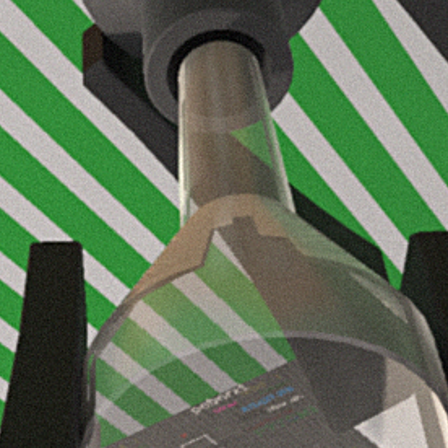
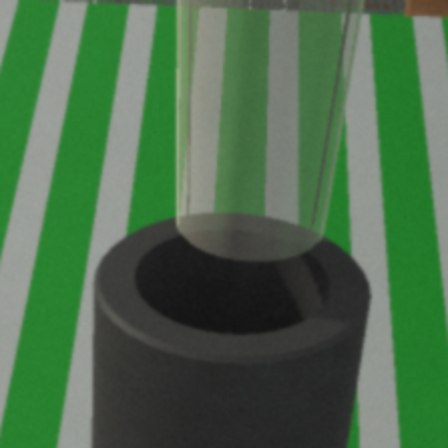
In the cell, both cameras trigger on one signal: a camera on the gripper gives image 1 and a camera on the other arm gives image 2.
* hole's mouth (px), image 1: (219, 74)
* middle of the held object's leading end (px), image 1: (219, 76)
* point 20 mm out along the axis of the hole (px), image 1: (230, 159)
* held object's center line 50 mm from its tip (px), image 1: (252, 333)
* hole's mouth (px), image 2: (231, 279)
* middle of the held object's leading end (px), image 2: (250, 222)
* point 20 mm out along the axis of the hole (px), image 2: (252, 35)
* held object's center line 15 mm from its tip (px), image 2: (266, 38)
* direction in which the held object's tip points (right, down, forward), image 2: [0.00, 0.77, 0.64]
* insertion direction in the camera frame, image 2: [0.00, 0.77, 0.64]
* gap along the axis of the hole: 3.9 mm
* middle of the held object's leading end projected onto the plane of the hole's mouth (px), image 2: (246, 265)
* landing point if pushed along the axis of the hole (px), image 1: (217, 60)

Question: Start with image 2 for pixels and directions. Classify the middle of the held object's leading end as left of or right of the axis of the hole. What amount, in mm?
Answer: right, 1.0 mm

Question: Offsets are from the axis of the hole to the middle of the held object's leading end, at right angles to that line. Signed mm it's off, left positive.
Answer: -1.0 mm

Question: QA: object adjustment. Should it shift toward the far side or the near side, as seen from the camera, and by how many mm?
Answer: Near side, 2.2 mm
